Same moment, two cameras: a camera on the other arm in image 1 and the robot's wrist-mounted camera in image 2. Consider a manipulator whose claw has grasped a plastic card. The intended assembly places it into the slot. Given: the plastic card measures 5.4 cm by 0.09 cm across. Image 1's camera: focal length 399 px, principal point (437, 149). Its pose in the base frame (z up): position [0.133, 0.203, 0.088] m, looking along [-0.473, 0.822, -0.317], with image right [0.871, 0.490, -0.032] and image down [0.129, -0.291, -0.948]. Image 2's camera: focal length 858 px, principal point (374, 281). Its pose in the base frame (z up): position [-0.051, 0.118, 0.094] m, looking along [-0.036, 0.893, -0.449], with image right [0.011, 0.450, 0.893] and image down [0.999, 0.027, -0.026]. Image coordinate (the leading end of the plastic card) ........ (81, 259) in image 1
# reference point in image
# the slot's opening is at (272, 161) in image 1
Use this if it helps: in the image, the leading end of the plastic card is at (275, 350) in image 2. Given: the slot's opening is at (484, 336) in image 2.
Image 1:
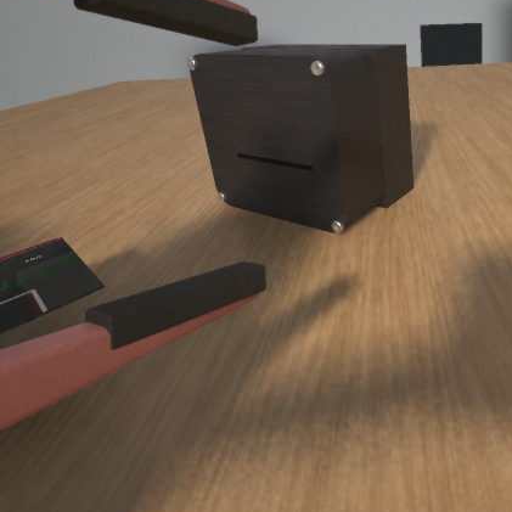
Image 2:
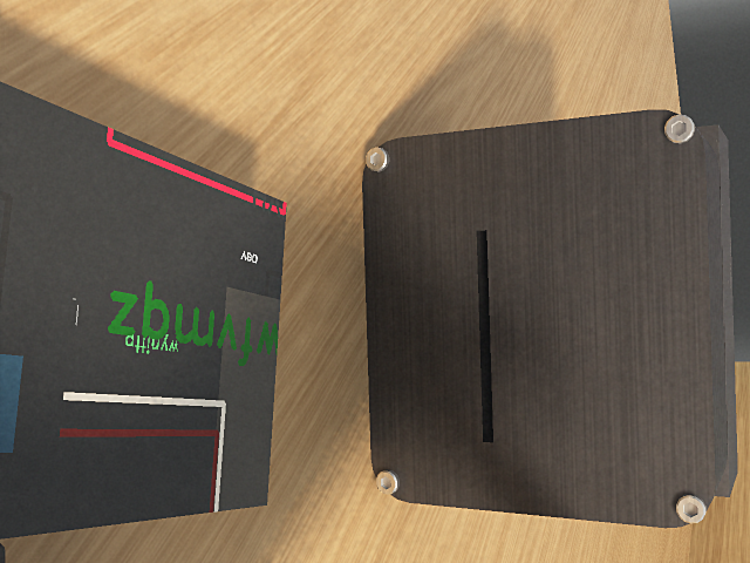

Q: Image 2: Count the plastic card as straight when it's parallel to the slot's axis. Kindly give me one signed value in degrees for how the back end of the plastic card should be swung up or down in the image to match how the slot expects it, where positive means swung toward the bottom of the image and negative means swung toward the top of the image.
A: +10°
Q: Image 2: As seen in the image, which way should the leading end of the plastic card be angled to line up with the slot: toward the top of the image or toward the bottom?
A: top
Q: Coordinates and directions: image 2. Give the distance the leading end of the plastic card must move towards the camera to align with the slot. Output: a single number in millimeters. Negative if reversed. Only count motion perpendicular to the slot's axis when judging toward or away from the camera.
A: 8.2
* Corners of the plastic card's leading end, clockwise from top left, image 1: (62, 237), (103, 283), (104, 285), (63, 239)
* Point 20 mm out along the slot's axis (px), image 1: (240, 174)
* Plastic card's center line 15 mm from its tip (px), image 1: (24, 281)
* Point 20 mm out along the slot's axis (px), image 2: (457, 342)
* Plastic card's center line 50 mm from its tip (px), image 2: (55, 317)
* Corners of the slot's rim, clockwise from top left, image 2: (476, 230), (486, 230), (493, 442), (483, 442)
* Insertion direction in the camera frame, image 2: [0.45, -0.02, 0.89]
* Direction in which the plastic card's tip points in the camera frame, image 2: [0.46, 0.15, 0.87]
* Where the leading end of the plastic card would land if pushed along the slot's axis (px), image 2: (452, 321)
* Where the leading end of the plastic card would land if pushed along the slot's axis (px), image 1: (270, 176)
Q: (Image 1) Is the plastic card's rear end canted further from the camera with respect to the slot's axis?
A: Yes
